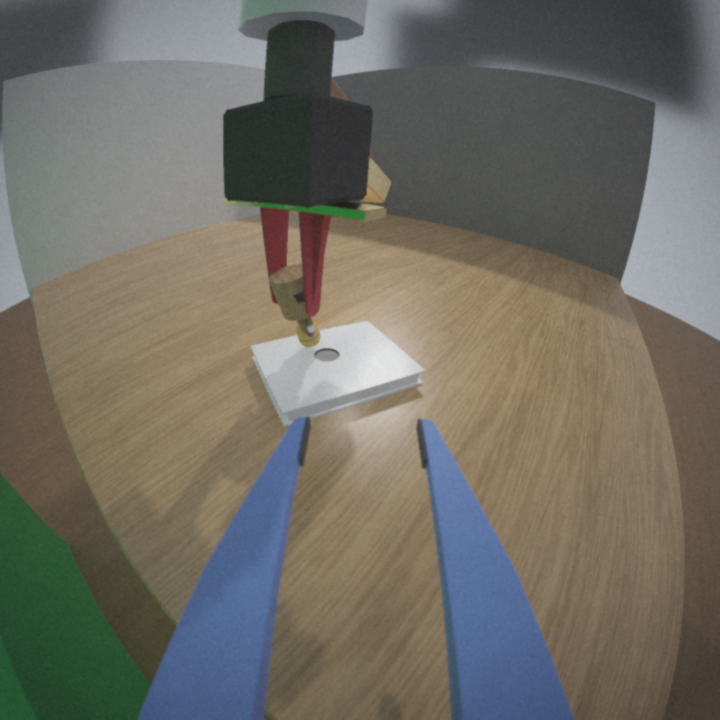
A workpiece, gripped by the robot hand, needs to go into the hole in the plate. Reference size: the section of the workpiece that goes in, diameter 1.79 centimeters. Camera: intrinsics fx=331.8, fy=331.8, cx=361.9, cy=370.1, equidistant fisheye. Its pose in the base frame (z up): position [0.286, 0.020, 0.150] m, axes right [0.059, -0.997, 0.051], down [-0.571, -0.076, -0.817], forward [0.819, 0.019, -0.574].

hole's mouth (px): (327, 354)
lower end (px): (311, 341)
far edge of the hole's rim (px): (326, 348)
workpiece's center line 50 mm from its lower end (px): (293, 286)
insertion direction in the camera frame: [-0.05, 0.82, 0.57]
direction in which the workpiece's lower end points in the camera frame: [0.16, 0.74, 0.65]
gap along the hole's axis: 5.4 mm
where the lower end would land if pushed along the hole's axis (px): (311, 347)

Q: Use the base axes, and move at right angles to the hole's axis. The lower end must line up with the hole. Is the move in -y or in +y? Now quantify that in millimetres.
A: -y, 14.0 mm

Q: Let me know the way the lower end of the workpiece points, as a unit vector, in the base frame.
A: [0.12, -0.21, -0.97]

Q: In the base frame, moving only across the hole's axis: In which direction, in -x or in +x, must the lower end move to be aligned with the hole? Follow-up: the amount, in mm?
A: -x, 8.6 mm

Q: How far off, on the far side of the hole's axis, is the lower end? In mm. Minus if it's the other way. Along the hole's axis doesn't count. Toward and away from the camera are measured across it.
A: 11.0

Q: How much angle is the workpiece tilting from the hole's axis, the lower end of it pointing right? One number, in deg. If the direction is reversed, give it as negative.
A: 13

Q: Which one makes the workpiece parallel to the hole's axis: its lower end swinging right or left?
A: left

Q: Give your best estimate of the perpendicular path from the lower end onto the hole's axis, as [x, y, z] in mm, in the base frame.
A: [-8.6, -14.0, 0.0]

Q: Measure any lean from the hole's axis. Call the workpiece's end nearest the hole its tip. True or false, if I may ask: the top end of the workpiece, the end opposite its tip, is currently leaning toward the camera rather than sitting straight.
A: True

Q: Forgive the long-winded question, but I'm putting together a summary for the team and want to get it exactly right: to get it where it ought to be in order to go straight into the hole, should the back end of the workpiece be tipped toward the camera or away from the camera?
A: Away
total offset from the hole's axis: 16.4 mm
